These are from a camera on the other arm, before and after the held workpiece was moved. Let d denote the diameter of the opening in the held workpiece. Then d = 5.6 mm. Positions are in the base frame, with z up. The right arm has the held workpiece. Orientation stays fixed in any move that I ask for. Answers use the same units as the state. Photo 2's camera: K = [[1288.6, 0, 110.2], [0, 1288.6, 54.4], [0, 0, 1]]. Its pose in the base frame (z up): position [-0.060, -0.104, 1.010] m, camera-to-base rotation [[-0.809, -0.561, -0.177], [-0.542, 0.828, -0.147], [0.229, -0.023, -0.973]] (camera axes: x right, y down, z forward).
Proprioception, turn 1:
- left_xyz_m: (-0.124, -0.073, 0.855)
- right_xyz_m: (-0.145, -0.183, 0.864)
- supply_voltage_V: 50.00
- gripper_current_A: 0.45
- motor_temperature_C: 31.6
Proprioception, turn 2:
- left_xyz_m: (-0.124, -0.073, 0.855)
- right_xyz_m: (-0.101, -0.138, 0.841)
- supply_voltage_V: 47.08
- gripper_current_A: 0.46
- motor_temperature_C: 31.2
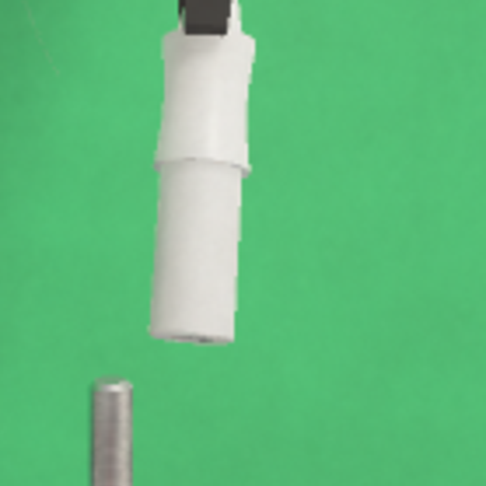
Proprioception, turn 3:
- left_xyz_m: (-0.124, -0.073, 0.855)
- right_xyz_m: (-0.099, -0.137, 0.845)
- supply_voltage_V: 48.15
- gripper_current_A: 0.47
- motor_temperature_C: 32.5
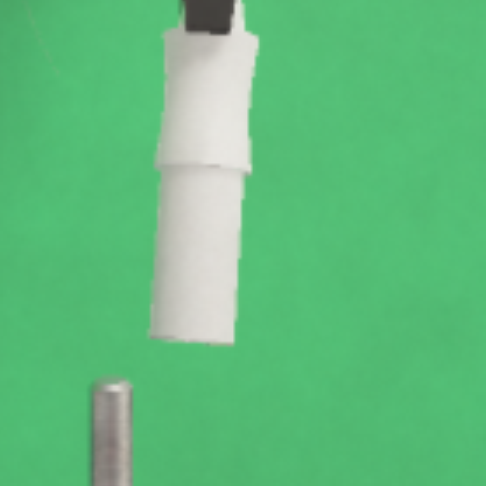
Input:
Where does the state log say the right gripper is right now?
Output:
(-0.099, -0.137, 0.845)
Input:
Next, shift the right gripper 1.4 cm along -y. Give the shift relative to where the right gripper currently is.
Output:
(0.000, -0.014, 0.000)
